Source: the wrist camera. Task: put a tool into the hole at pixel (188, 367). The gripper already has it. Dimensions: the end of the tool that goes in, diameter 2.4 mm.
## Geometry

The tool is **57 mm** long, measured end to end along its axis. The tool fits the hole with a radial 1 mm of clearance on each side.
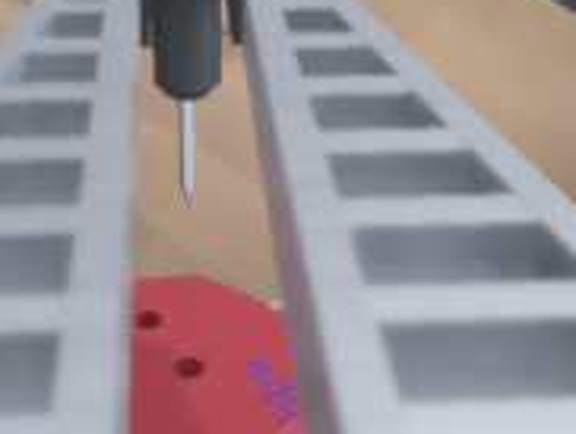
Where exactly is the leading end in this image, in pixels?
(188, 205)
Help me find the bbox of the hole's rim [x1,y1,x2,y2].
[172, 357, 204, 378]
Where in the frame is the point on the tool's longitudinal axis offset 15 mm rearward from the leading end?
(187, 102)
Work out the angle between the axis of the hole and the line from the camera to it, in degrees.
54
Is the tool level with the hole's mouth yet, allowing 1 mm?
No
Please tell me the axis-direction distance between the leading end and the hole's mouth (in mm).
19.3
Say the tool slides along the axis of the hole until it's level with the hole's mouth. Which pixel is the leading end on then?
(189, 326)
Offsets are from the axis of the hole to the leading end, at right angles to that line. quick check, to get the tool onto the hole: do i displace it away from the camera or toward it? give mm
toward the camera, 9.3 mm
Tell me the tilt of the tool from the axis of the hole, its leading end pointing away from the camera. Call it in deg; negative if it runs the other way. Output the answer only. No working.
-6
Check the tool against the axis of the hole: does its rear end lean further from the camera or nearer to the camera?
Further
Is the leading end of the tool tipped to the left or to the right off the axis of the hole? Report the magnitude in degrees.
0°
